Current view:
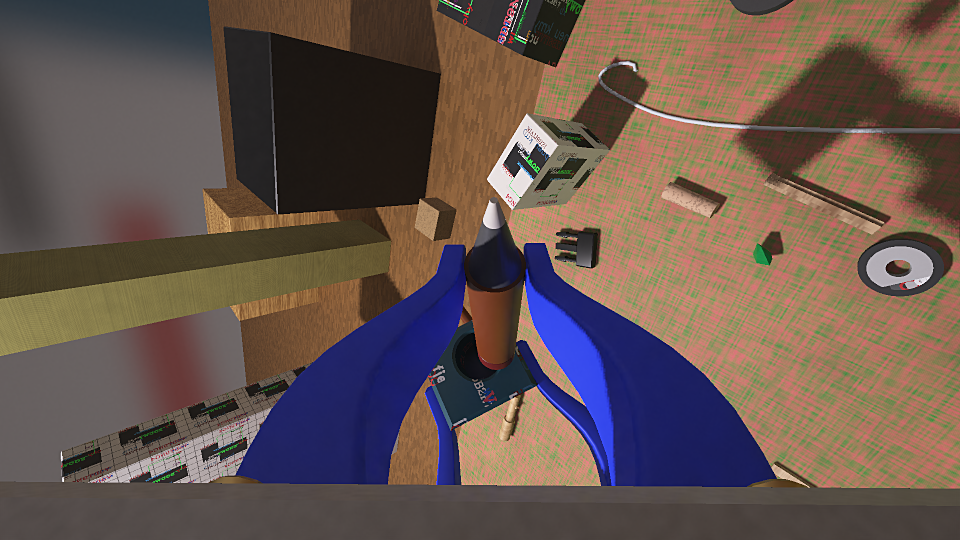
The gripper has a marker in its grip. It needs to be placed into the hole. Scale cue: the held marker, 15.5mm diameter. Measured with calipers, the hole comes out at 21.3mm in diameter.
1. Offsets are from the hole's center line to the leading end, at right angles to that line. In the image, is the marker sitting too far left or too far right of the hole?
Right

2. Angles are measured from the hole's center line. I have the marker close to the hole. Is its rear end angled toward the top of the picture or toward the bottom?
Top

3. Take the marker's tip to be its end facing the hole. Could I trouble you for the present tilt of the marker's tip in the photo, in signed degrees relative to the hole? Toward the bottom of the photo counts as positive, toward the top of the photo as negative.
+11°

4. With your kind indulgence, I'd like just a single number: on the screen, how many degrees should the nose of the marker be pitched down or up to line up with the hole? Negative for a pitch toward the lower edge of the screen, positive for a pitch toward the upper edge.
+11°

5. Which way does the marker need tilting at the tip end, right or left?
Right
